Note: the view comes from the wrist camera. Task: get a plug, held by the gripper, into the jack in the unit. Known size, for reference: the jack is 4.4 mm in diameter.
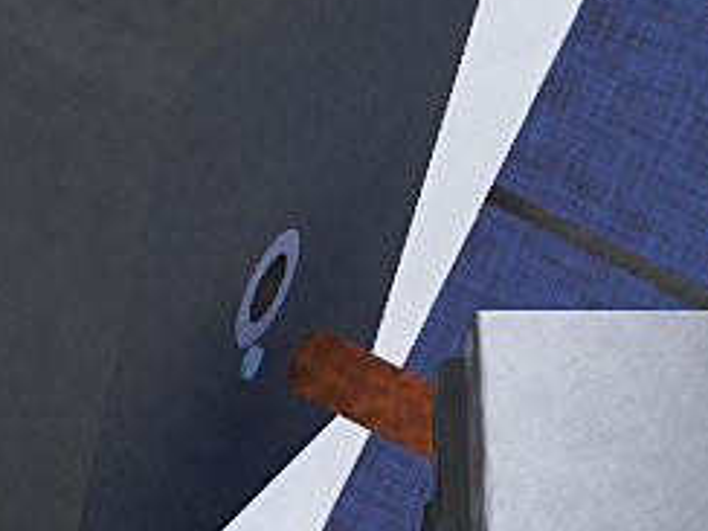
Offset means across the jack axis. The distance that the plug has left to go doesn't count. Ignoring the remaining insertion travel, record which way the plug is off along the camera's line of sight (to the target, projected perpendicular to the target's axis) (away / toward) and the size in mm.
Away, 2.0 mm
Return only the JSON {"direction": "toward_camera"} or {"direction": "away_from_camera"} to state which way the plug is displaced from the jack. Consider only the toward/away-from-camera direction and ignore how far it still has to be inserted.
{"direction": "away_from_camera"}
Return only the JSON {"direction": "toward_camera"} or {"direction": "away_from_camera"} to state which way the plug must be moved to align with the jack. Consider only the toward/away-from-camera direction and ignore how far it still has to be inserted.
{"direction": "toward_camera"}
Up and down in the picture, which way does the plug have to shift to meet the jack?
Up
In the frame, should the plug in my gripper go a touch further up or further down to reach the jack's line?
up
